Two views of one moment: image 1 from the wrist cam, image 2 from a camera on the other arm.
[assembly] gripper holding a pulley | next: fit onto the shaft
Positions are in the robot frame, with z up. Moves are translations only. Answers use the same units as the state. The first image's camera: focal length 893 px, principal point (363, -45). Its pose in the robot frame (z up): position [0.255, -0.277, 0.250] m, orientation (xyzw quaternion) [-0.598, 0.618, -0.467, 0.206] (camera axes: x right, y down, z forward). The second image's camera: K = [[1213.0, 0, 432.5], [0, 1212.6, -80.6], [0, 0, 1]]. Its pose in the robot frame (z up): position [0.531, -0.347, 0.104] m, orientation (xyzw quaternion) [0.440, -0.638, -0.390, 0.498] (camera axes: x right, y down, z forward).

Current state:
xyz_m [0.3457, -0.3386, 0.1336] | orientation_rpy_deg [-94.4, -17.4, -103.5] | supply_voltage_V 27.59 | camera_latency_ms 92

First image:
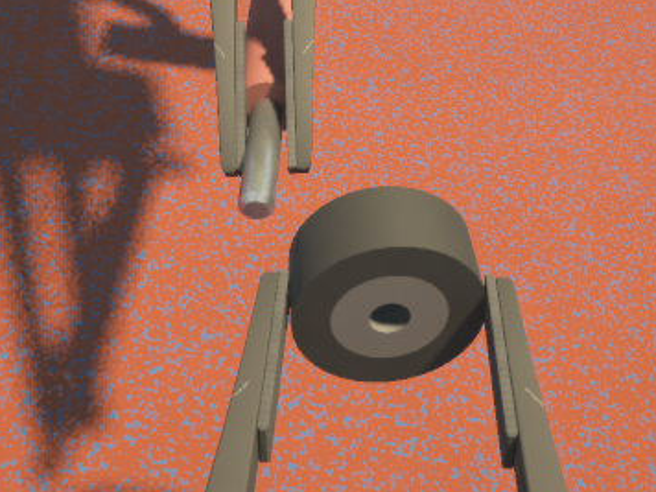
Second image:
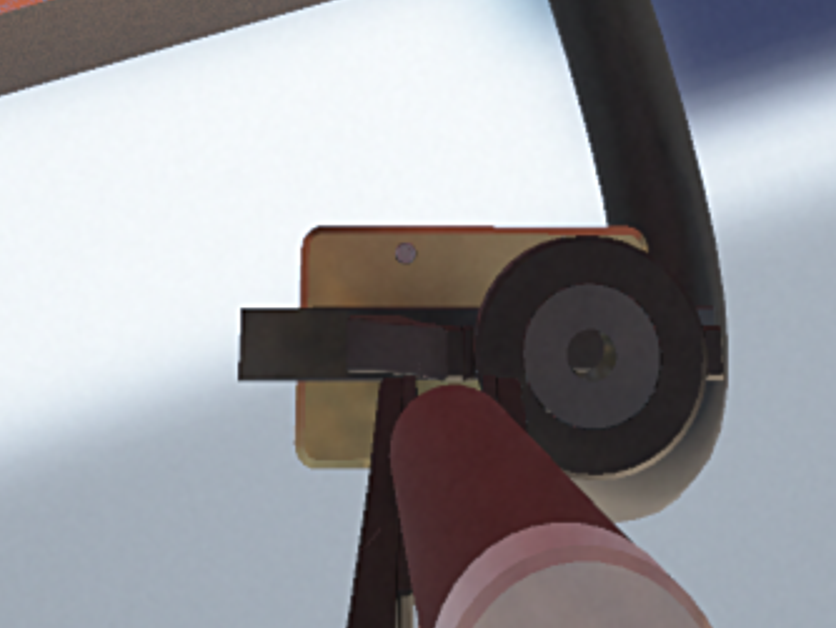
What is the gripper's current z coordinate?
0.1336 m
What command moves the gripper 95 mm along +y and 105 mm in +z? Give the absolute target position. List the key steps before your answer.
Now at [0.3457, -0.3386, 0.1336]
Move by [0.0000, 0.0950, 0.1050]
x: 0.3457 + 0.0000 = 0.3457
y: -0.3386 + 0.0950 = -0.2436
z: 0.1336 + 0.1050 = 0.2386
Answer: [0.3457, -0.2436, 0.2386]
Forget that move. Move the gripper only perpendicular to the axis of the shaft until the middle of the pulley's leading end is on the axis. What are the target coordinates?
[0.3503, -0.3161, 0.1345]
